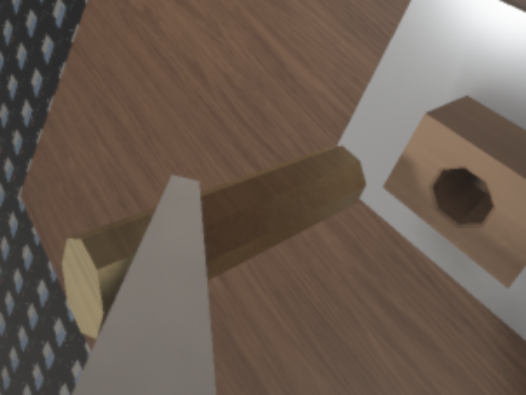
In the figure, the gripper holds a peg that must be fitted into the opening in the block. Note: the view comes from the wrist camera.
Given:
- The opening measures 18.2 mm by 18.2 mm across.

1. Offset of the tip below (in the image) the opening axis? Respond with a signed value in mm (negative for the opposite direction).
-9.1
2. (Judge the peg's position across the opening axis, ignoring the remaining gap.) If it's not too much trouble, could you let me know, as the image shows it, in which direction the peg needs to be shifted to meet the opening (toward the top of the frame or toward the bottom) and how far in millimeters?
Toward the bottom of the frame, 9.1 mm
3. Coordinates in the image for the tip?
(340, 174)
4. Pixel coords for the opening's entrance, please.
(460, 196)
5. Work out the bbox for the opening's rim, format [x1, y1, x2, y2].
[432, 168, 491, 225]
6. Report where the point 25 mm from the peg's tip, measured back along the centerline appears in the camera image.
(288, 197)
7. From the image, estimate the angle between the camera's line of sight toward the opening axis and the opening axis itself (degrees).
26
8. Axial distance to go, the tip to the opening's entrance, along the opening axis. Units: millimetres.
30.2 mm
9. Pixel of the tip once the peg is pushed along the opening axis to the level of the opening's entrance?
(382, 153)
